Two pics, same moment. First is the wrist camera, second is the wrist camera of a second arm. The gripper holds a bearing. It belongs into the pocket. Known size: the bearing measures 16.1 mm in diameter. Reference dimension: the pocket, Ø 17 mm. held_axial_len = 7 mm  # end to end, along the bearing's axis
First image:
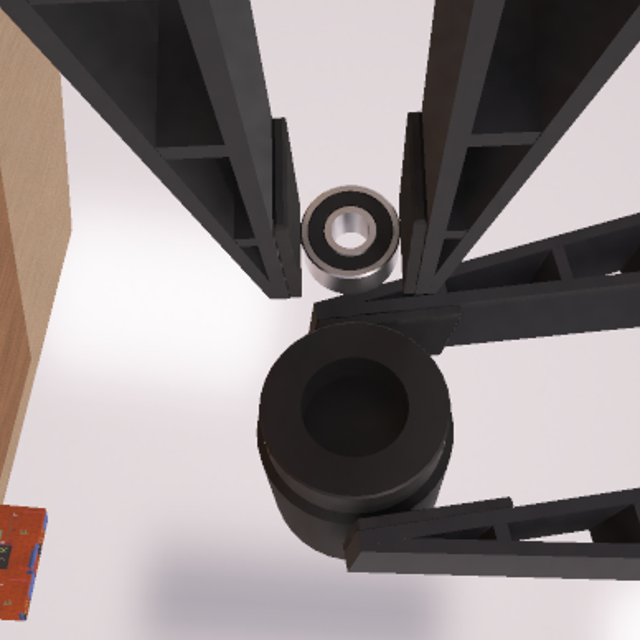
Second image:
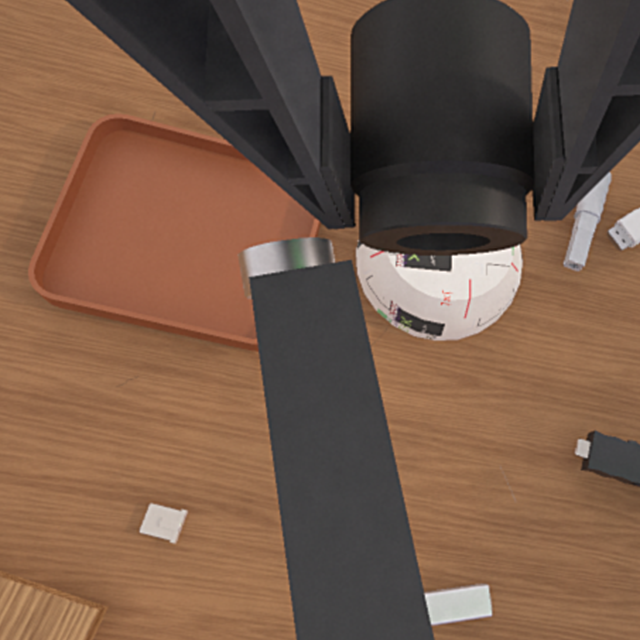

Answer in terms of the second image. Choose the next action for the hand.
Swing the bearing's back end 10° to the left, pivoting on its leading end. Move the bearing 27.9 mm to the right and 1.1 mm away from the viewer. Then push it straight in.
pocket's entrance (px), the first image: (354, 405)
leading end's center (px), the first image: (350, 249)
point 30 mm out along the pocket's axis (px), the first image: (353, 311)
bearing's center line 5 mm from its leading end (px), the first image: (350, 236)
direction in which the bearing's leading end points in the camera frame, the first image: [0.03, 0.21, 0.98]
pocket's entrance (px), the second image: (443, 242)
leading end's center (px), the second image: (285, 248)
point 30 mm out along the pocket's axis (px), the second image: (445, 410)
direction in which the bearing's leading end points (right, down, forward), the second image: [-0.19, -0.98, 0.05]
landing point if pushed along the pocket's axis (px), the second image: (285, 239)
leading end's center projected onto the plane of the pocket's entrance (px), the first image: (351, 254)
